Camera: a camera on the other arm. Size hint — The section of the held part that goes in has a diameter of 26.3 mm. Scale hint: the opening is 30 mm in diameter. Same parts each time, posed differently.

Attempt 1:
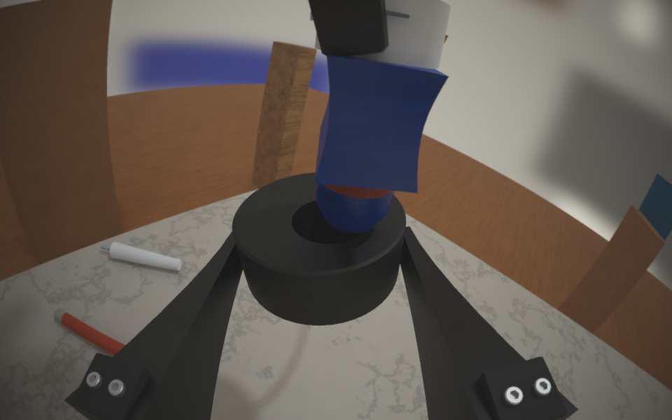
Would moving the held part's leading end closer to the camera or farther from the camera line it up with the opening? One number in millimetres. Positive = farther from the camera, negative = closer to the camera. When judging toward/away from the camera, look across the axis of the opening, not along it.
2.8
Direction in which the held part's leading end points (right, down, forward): [-0.11, 0.80, 0.58]

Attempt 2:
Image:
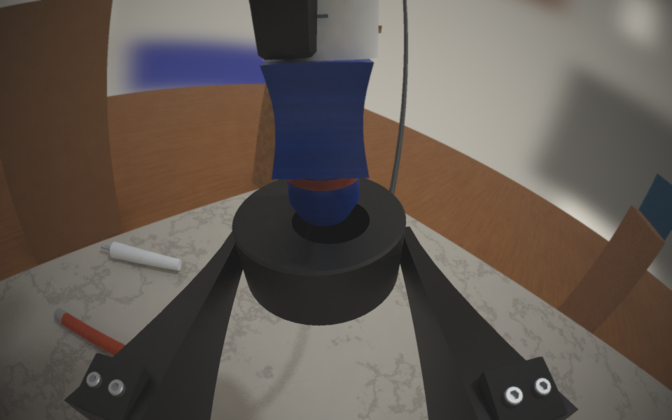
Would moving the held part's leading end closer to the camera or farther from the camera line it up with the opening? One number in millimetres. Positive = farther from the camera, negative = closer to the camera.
-3.0
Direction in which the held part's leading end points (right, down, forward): [0.01, 0.83, 0.56]

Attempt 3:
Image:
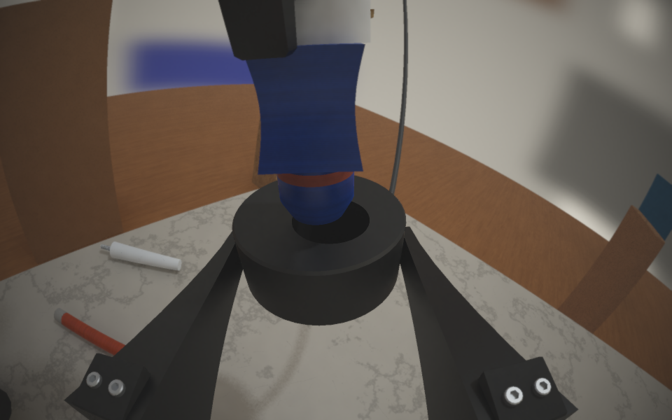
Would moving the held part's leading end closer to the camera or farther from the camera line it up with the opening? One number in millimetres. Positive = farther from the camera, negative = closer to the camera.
2.1
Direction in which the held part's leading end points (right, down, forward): [0.02, 0.83, 0.56]

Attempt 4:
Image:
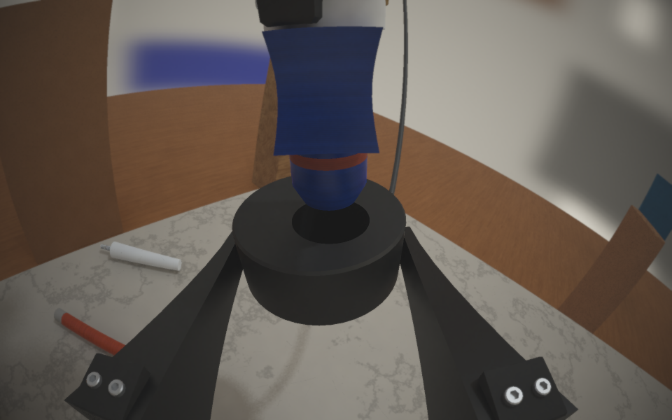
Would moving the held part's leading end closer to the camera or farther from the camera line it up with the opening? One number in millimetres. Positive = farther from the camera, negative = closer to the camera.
0.0
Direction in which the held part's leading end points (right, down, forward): [0.02, 0.83, 0.56]

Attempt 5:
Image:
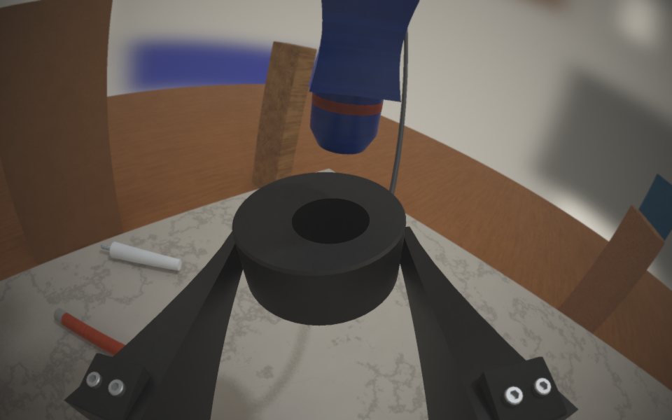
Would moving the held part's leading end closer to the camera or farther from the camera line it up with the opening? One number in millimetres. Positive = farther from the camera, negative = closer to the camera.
-18.2
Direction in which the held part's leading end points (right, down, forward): [-0.11, 0.79, 0.60]

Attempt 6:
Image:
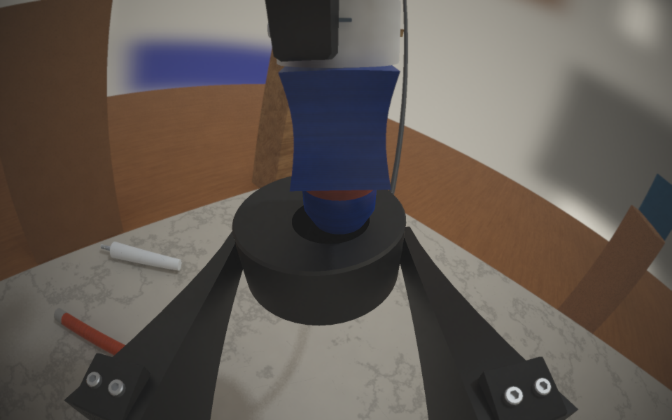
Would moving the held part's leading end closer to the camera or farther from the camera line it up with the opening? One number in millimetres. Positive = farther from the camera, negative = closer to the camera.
0.6
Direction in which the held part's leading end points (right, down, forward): [0.01, 0.81, 0.58]

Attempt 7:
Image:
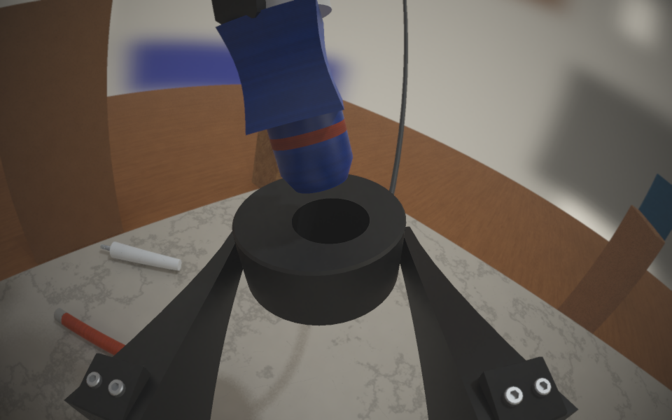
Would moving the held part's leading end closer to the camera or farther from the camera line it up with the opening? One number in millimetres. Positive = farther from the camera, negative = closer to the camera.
-1.3
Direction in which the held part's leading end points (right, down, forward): [0.23, 0.88, 0.41]

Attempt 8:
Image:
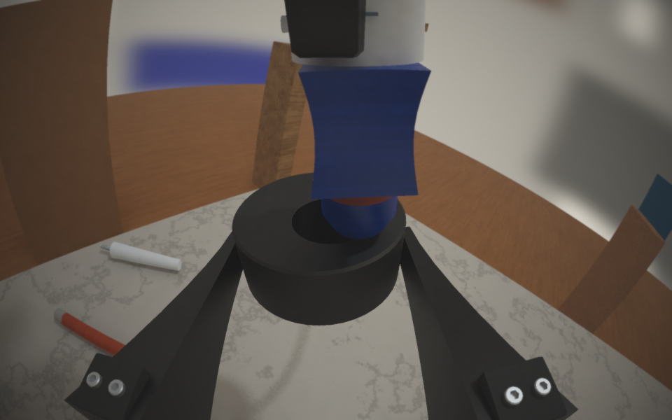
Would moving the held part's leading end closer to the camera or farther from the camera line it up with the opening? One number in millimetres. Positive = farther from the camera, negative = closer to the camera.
4.9
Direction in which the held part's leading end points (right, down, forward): [0.04, 0.79, 0.61]
